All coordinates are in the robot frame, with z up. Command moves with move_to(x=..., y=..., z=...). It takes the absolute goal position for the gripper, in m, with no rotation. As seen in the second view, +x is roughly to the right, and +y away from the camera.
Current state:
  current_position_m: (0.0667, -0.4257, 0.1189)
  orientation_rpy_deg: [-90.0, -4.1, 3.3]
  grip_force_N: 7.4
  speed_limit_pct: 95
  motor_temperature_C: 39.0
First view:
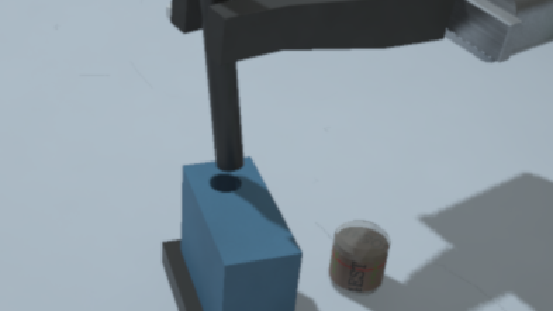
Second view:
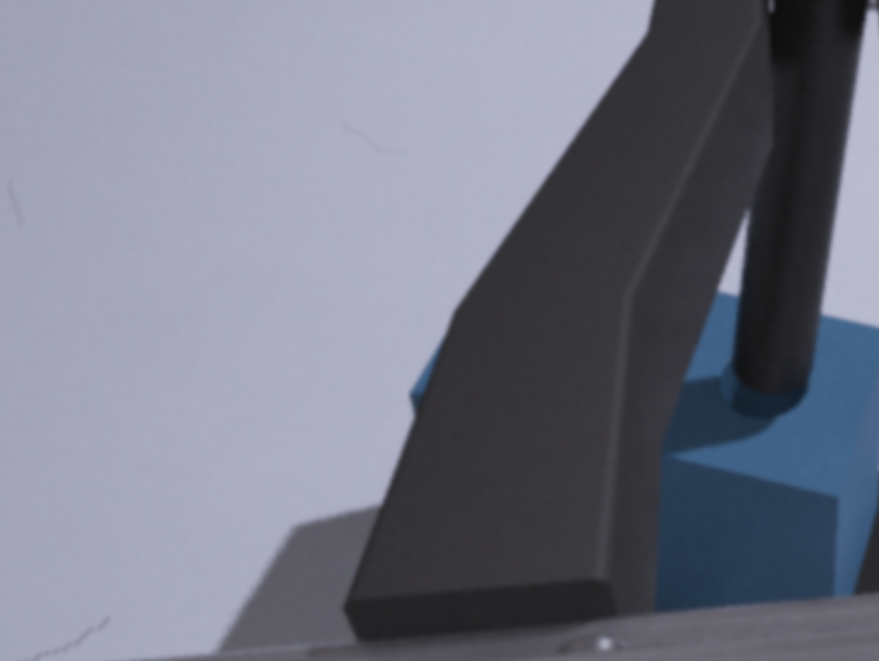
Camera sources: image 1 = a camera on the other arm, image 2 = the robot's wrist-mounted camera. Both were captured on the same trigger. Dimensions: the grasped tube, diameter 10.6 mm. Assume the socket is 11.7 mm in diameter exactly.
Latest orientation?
[-90.0, -4.1, 3.3]
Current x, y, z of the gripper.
(0.0667, -0.4257, 0.1189)
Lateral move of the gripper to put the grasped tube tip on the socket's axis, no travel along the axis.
move_to(x=0.0654, y=-0.4232, z=0.1189)
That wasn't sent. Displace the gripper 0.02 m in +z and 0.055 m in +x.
move_to(x=0.1217, y=-0.4257, z=0.1389)
